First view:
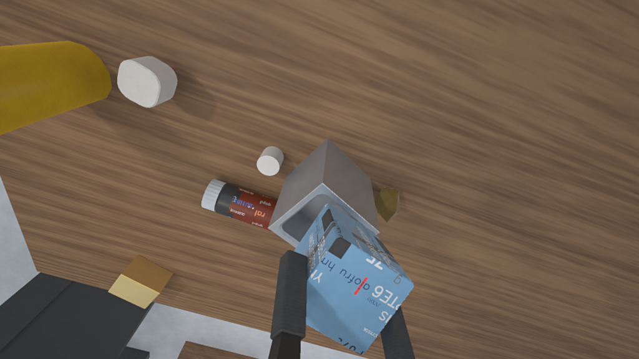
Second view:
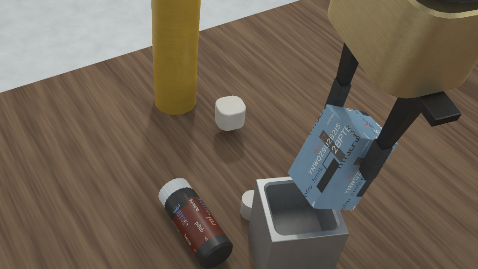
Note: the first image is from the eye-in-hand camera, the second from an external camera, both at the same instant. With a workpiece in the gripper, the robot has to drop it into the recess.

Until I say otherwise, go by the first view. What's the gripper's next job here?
Swing the workpiece's tail end 6 degrees left and 24 degrees away from the camera, pivoting on its leading end. Roll it 11 degrees clockwise, as seen from its tail end. Shift the workpiece 8.8 mm left and 6.5 mm away from the camera. Then slide it straight in.
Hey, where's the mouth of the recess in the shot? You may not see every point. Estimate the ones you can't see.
x=322, y=230
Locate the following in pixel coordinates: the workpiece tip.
x=335, y=243
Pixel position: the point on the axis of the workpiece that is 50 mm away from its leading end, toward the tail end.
x=347, y=285
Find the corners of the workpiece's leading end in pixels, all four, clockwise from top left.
x=327, y=202, x=376, y=234, x=342, y=281, x=293, y=251
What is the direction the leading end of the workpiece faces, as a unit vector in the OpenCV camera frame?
[-0.05, -0.14, 0.99]
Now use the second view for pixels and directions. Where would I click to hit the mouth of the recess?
x=300, y=205
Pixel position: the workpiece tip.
x=320, y=191
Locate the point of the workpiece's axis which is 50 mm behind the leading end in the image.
x=354, y=135
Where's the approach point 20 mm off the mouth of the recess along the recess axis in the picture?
x=305, y=188
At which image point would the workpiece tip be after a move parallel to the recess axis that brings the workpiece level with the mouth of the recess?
x=315, y=206
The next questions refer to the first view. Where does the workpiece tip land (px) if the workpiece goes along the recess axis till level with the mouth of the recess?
x=335, y=224
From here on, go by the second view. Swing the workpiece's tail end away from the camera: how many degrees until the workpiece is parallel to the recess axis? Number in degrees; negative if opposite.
-21
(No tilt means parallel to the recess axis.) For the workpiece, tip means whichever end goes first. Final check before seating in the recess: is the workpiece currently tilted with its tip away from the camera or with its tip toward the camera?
It is tilted with its tip 21° toward the camera.
